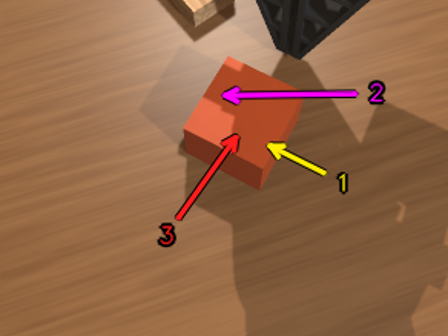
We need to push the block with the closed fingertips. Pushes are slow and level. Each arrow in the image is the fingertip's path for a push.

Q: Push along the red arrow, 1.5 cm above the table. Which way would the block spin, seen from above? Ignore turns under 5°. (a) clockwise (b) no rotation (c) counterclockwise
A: b
